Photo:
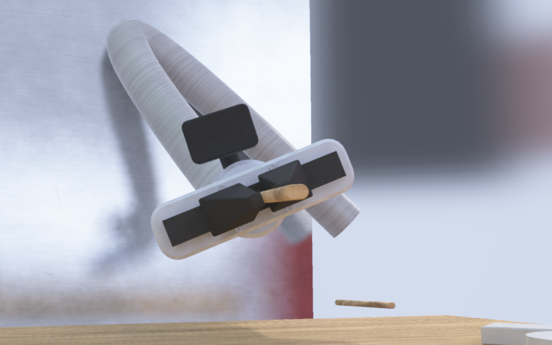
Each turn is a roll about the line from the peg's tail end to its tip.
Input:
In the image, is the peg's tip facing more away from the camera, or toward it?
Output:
Toward
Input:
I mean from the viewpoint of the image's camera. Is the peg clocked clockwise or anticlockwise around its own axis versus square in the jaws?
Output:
Clockwise
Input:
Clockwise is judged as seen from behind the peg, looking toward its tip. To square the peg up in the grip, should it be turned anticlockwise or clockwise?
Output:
Clockwise
